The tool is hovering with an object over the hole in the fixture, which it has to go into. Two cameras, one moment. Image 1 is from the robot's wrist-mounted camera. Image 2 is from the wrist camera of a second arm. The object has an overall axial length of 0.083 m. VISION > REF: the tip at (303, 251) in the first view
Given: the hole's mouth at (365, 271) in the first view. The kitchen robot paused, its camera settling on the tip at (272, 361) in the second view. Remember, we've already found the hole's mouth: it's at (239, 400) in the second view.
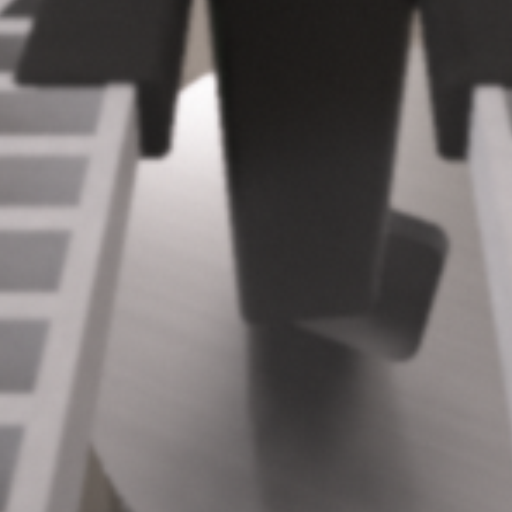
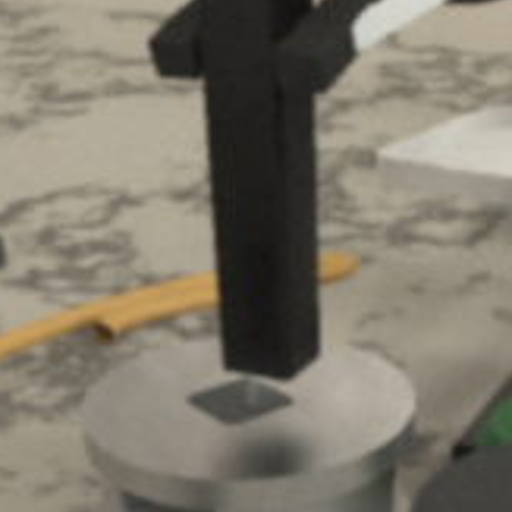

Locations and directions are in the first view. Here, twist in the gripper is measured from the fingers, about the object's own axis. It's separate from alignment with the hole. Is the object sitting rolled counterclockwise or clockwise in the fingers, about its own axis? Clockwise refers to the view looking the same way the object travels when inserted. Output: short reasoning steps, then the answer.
Across its tip, its midline runs from (235, 256) to (371, 245)
Square in the fingers, that would run from (235, 250) to (371, 251)
So it's rolled about 5° counterclockwise
So: counterclockwise
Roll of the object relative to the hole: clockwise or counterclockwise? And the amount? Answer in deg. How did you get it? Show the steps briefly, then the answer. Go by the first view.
Across its tip, its midline runs from (235, 256) to (371, 245)
Matched to the hole, that would run from (241, 227) to (367, 274)
So it's rolled about 25° counterclockwise
So: 25° counterclockwise
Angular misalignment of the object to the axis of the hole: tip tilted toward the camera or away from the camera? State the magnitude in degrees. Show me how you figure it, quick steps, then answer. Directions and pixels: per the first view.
Tip at (303, 251)
30 mm back along its center line: (304, 124)
If it were straight, that would be at (304, 124)
The difference has a component of 0.0 px toward the camera
At about 9.41 px/mm, that's 0.0 / 9.41 = 0.0 mm
Its top leans asin(0.0 / 30) = 0° that way
So: 0°
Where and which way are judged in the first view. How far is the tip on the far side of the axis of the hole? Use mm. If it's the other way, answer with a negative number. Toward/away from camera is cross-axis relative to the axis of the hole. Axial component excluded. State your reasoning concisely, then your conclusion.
The first view: tip at (303, 251), hole at (365, 271)
The second view: tip at (272, 361), hole at (239, 400)
Let g be the gap along the axis, d the offset away from the first view's camera, and s the offset to the right in the first view
s ≈ -7.5 mm
In the first view it looks 1.3 mm out along the axis: 0.37 g + 0.93 d + 0.06 s = 1.3
In the second view it looks 7.4 mm out along the axis: 0.9 g - 0.33 d + 0.27 s = 7.4
Solving: g = 9.7 mm, d = -2.0 mm
So: -2.0
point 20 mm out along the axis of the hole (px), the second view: (233, 308)
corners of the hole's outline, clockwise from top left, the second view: (180, 398), (248, 375), (299, 401), (229, 427)
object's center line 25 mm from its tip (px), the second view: (266, 239)
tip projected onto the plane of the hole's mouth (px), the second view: (273, 404)
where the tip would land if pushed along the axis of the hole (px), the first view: (303, 283)
